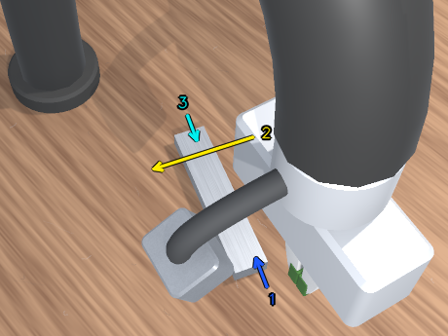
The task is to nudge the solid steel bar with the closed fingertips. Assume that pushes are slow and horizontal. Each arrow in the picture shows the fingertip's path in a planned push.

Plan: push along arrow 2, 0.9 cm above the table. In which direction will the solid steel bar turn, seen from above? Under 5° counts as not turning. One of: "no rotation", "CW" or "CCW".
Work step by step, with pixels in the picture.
The push goes from (252, 137) to (153, 168).
In the picture, it goes mostly left.
The center of mass is at (218, 199).
The push's line passes above the center of mass.
Pushing left, above the center of mass, turns it counterclockwise.
Answer: CCW
